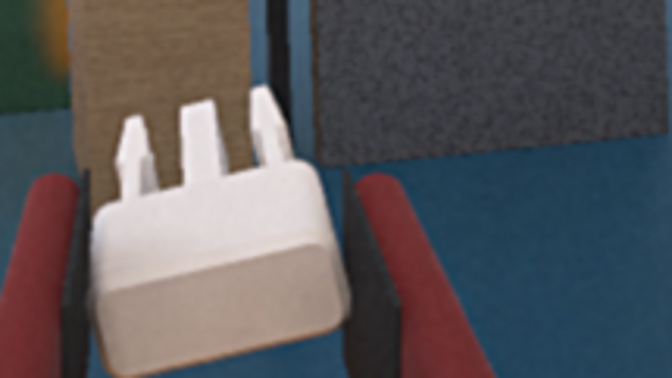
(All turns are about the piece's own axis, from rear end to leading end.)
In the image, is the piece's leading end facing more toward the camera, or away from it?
away

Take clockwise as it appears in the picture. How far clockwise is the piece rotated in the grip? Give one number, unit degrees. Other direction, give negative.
-14

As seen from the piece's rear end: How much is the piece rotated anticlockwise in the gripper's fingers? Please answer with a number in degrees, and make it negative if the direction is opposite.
+14

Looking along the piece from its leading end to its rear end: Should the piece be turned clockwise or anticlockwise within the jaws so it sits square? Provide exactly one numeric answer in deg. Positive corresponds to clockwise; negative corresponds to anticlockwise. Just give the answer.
-14

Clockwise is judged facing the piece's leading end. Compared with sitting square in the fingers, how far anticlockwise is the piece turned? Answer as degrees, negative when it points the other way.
-14
